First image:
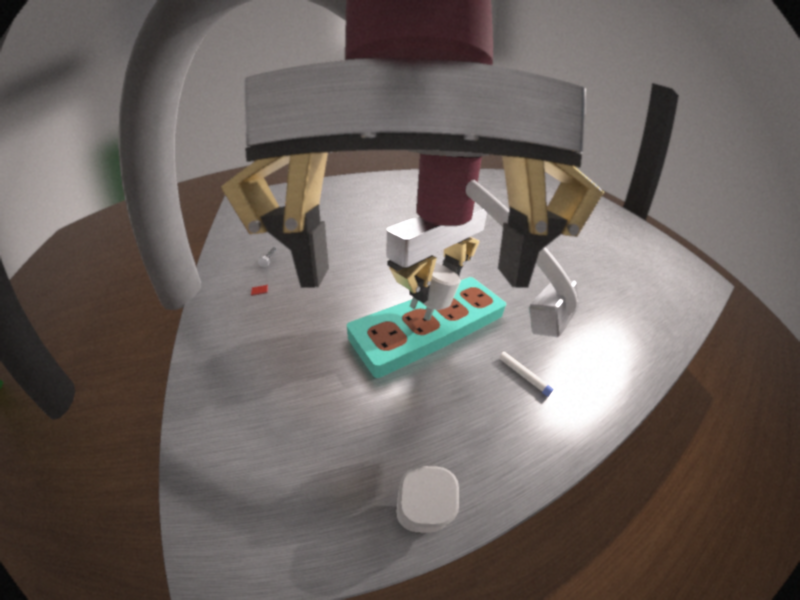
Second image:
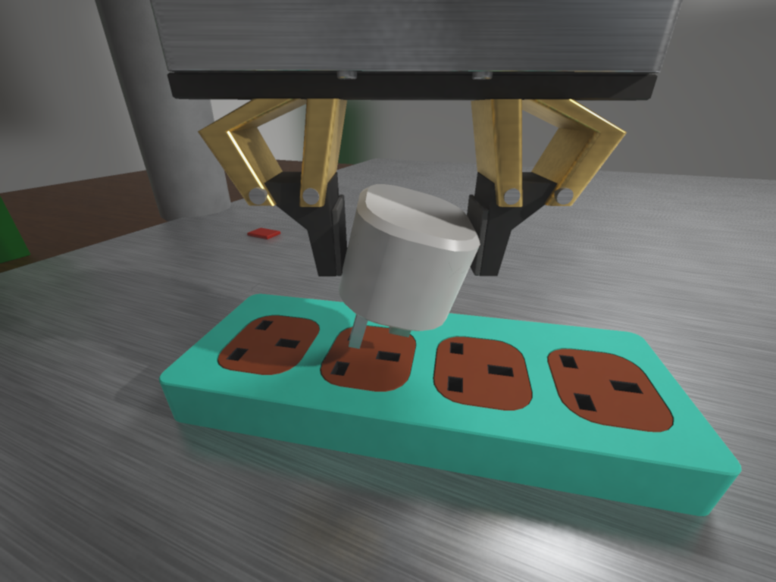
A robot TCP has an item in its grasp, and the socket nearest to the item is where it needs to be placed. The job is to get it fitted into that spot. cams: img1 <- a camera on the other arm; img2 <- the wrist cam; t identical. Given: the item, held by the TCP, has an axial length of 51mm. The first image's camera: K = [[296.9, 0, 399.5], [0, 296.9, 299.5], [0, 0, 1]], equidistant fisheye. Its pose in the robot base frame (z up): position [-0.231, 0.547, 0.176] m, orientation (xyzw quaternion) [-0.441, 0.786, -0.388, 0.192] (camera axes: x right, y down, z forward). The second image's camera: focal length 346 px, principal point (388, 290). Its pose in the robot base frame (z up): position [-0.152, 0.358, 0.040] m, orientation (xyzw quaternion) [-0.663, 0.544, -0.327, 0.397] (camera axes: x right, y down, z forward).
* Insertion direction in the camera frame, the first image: [-0.04, 0.78, 0.63]
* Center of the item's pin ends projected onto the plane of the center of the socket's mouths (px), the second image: (380, 354)
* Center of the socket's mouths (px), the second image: (370, 353)
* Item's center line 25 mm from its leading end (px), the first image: (432, 292)
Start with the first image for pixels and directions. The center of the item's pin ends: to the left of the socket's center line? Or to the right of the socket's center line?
Right
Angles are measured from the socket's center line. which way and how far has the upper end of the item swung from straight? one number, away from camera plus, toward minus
+9.0°
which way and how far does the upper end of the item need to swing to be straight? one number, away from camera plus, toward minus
-9.0°
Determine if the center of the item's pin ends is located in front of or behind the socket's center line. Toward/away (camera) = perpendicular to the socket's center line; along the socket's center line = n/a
Behind
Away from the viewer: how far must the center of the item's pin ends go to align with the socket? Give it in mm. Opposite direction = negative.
-3
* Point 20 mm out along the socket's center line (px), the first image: (422, 307)
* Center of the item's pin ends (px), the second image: (380, 329)
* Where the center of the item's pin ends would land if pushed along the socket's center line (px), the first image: (423, 319)
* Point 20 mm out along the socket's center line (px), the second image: (369, 312)
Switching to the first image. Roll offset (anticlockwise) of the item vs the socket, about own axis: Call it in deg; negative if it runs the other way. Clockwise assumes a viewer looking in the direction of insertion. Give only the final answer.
11.7
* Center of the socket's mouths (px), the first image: (420, 321)
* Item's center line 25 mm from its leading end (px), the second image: (397, 276)
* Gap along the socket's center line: 13 mm
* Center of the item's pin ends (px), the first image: (424, 311)
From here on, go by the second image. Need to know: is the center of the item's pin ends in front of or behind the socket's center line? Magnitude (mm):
1 mm in front
